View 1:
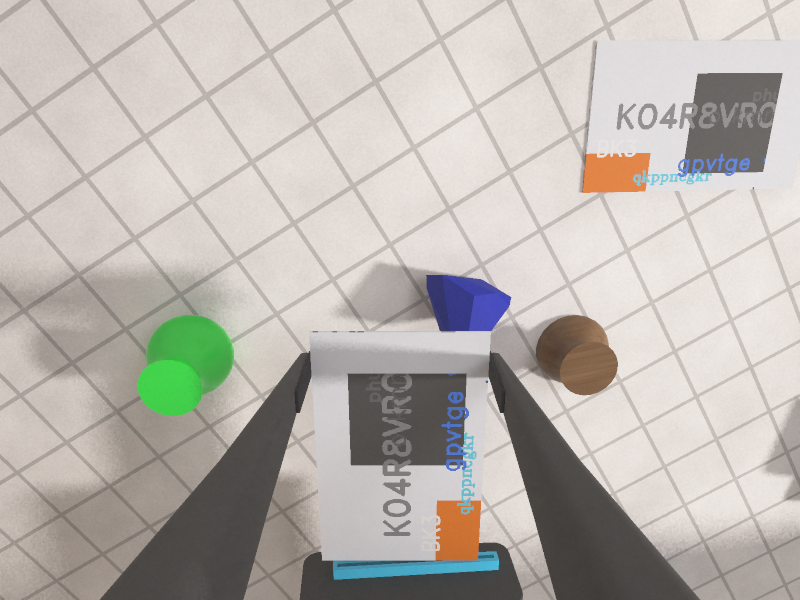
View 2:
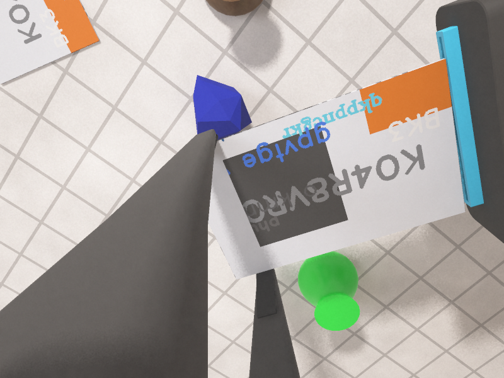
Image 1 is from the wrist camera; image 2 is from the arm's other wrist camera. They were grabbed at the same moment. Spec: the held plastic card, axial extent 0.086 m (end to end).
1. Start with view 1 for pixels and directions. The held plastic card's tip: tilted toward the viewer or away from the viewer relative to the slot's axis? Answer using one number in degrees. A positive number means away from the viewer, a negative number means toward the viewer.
0.0

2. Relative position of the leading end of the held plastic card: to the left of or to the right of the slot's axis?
Left

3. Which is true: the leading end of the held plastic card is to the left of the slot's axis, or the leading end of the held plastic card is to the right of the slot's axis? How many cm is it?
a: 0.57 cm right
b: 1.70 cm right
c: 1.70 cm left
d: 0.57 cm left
d

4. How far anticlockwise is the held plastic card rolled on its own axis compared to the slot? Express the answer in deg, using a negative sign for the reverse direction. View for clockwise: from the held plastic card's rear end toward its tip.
-4.4

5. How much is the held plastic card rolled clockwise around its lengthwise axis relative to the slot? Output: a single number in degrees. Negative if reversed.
4.4

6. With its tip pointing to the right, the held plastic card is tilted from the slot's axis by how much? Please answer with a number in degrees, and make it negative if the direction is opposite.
0.0

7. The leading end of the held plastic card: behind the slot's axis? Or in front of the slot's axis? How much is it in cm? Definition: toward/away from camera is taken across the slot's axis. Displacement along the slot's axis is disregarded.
0.00 cm
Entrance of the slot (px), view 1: [416, 560]
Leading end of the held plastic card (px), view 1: [400, 560]
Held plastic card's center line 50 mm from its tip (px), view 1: [400, 435]
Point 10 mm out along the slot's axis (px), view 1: [416, 537]
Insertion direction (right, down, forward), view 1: [0.00, 0.94, 0.33]
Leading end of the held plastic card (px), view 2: [456, 142]
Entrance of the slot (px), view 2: [454, 125]
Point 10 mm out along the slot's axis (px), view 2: [422, 136]
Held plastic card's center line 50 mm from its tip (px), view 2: [305, 191]
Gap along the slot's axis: 0.02 cm
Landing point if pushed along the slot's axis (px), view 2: [456, 141]
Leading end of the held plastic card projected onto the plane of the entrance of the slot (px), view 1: [400, 560]
